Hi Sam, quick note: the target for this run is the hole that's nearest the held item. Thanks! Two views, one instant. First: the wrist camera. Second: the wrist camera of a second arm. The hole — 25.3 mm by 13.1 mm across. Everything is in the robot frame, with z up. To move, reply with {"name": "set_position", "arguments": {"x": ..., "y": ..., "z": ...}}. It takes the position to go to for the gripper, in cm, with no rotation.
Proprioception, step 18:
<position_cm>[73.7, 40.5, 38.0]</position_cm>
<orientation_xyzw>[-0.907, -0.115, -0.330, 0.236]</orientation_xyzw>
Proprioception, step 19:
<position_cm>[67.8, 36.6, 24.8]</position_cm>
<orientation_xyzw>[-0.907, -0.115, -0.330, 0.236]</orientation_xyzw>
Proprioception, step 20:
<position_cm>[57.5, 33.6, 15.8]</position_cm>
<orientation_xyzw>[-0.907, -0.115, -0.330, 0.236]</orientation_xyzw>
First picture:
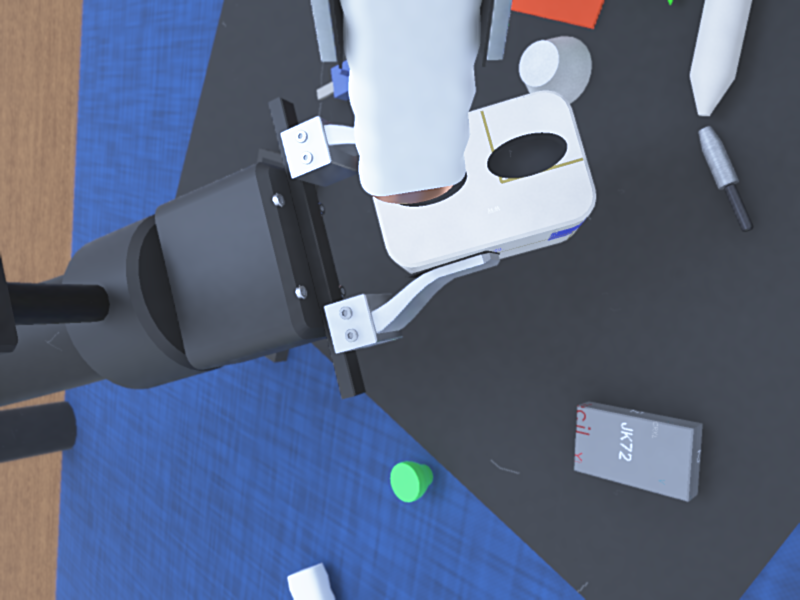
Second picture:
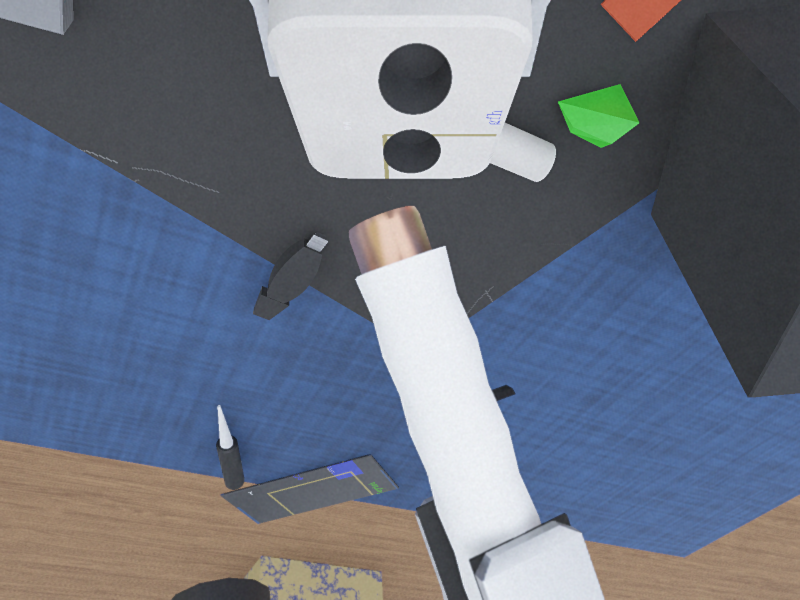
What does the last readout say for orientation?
[-0.907, -0.115, -0.330, 0.236]
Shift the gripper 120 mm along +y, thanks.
{"name": "set_position", "arguments": {"x": 57.5, "y": 45.6, "z": 15.8}}
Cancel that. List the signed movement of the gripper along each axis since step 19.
[-10.3, -3.0, -9.0]
